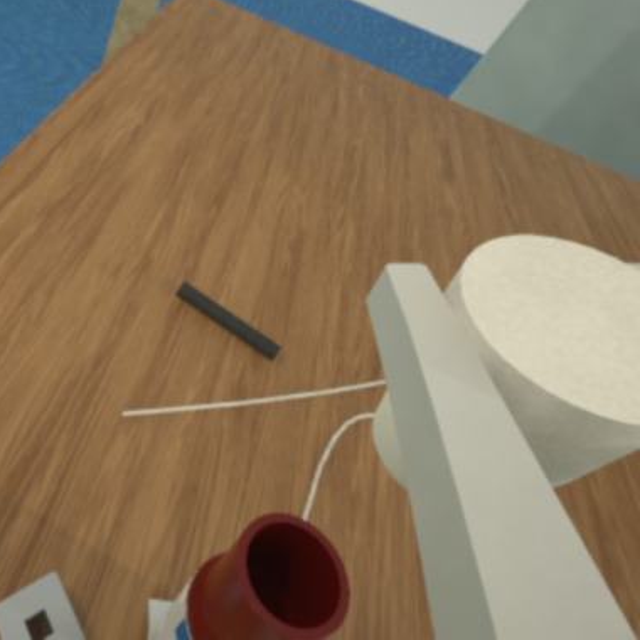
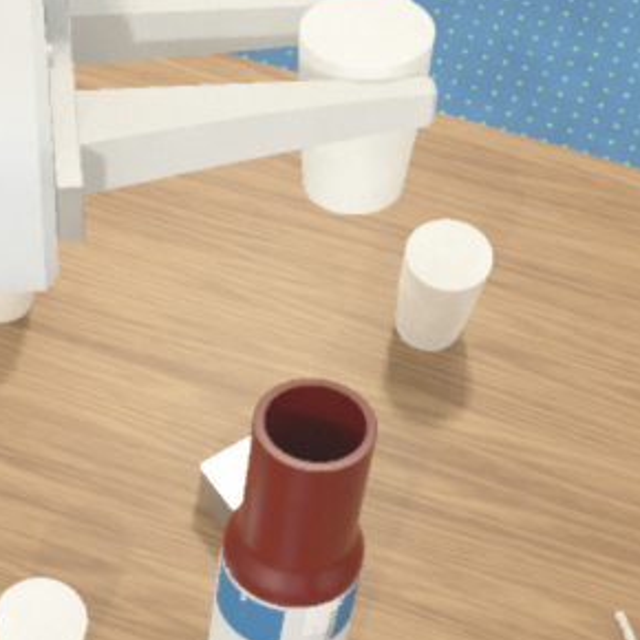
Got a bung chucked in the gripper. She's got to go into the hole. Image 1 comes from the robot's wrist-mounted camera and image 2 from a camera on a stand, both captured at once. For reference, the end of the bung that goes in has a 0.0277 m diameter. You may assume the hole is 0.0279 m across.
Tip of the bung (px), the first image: (437, 447)
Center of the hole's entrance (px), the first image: (292, 572)
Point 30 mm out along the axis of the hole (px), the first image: (331, 539)
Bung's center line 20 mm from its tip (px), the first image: (493, 397)
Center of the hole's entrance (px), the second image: (315, 423)
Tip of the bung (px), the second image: (352, 183)
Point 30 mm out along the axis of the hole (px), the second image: (328, 347)
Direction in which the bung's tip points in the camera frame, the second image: [0.07, 0.66, 0.75]
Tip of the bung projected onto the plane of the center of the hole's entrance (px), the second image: (311, 418)
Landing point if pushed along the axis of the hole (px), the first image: (287, 575)
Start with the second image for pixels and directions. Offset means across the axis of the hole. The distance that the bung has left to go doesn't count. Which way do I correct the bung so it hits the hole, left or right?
right
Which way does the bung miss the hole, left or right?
left
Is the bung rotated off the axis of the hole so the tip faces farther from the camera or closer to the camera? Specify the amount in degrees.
4.3° closer
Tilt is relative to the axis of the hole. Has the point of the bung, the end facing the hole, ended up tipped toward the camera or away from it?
Toward the camera
